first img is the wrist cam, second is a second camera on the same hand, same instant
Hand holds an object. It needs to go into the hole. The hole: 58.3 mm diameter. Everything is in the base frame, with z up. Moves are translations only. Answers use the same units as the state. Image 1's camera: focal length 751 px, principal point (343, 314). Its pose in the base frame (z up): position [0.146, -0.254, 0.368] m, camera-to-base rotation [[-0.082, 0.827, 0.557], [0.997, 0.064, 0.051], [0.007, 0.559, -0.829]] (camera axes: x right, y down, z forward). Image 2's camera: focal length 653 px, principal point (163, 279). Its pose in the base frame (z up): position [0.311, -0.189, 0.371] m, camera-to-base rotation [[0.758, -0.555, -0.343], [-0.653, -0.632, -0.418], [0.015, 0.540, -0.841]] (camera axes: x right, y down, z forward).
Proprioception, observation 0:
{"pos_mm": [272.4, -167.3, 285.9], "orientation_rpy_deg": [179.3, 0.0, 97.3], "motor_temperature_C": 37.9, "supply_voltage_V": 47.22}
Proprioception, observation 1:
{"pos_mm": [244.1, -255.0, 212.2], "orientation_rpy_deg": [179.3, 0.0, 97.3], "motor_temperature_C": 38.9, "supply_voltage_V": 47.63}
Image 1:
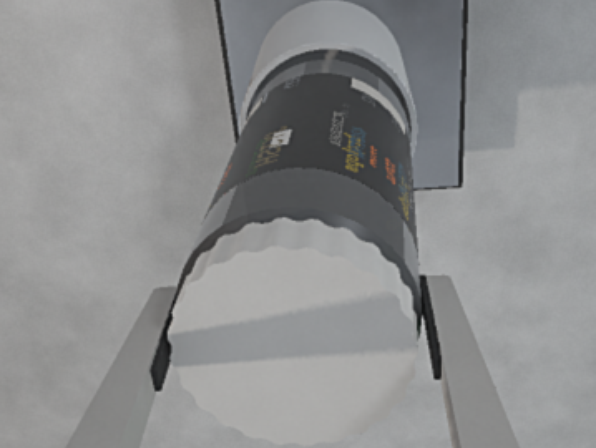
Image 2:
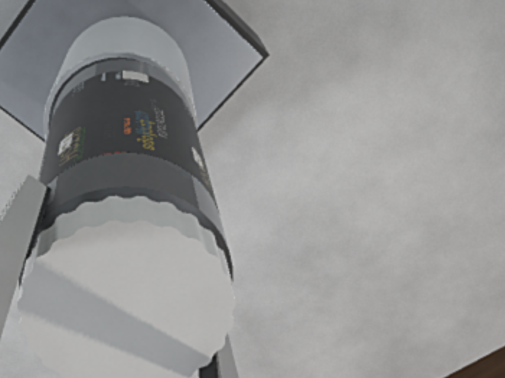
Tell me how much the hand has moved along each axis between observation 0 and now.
[-28.3, -87.7, -73.7]

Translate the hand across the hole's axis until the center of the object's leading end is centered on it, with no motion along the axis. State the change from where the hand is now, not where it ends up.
[-1.6, -0.2, 0.0]
